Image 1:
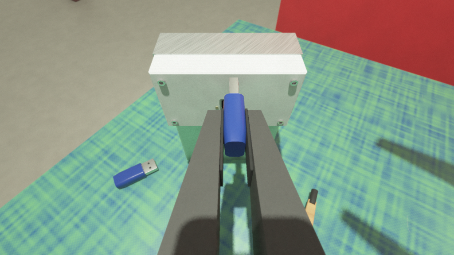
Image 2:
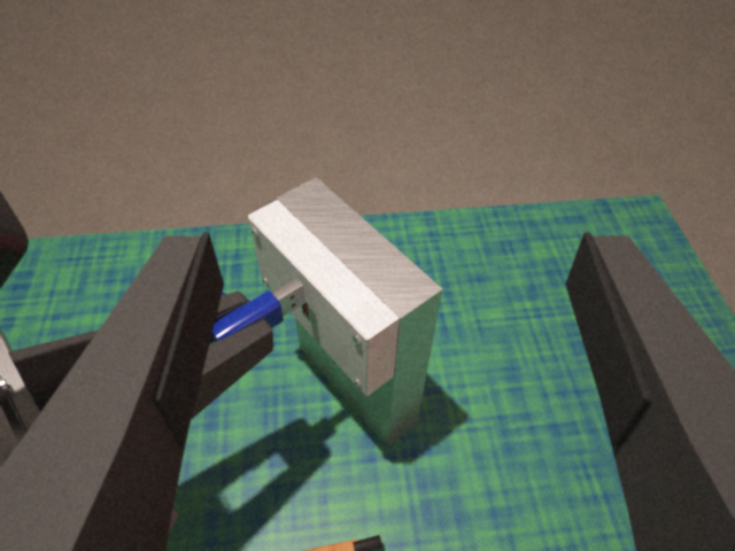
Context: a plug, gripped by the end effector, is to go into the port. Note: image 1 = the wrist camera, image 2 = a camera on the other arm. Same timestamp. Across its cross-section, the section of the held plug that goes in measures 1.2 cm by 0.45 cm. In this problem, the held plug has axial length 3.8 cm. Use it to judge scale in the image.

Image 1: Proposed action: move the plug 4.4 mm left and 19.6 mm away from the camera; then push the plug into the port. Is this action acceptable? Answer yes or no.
Yes. It's already straight, so go ahead.
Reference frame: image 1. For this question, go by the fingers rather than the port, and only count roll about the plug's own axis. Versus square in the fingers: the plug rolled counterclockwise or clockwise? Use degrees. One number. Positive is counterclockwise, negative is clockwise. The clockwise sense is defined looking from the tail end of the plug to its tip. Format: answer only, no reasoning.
0
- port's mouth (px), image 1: [225, 107]
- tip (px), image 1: [233, 86]
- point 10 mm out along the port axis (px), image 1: [225, 120]
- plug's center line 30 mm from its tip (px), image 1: [234, 133]
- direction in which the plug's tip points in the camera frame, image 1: [0.00, -0.80, 0.60]
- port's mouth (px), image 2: [305, 308]
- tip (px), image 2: [301, 290]
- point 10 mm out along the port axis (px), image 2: [286, 321]
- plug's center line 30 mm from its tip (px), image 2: [236, 330]
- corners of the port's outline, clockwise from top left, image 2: [300, 296], [307, 303], [309, 320], [303, 313]
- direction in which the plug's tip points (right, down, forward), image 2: [0.77, -0.49, 0.41]
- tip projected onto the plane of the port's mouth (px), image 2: [307, 286]
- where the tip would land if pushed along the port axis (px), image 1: [233, 82]
